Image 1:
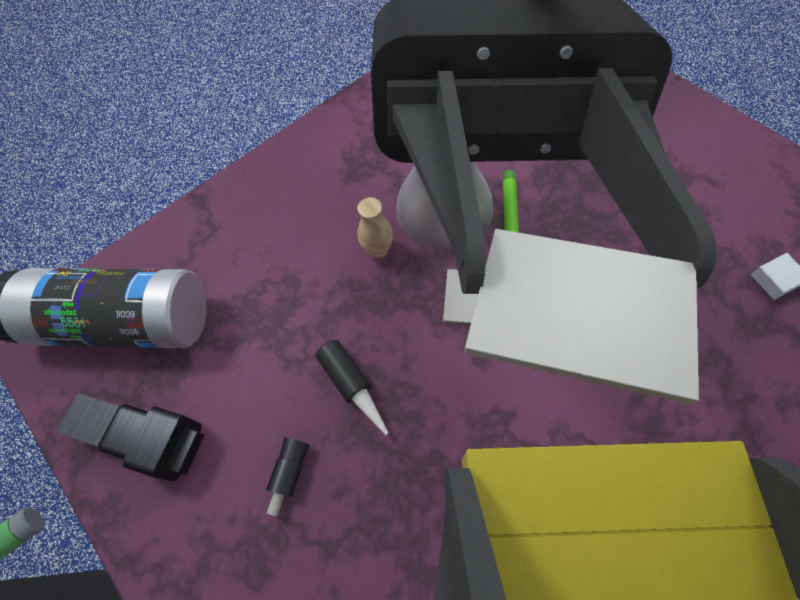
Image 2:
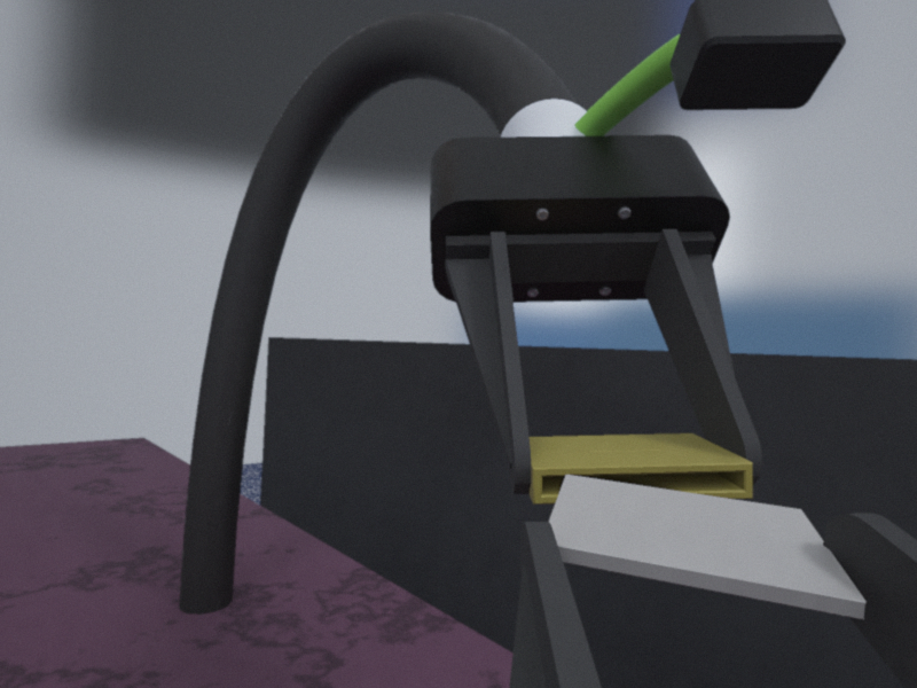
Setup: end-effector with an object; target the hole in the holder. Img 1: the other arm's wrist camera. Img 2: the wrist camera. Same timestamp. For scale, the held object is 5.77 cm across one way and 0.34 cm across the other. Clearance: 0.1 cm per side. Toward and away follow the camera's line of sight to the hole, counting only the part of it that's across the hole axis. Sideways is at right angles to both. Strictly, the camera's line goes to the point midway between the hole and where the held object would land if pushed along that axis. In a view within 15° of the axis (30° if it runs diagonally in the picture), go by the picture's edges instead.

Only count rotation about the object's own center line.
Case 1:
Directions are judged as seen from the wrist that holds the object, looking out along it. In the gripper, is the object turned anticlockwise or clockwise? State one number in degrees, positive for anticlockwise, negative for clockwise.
-4
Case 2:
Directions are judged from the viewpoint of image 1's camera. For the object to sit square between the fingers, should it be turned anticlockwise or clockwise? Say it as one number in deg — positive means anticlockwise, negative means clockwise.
-4
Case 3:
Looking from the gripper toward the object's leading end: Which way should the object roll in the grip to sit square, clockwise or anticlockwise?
anticlockwise
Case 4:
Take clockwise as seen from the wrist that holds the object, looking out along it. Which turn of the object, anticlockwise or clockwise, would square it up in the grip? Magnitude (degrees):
4 deg anticlockwise
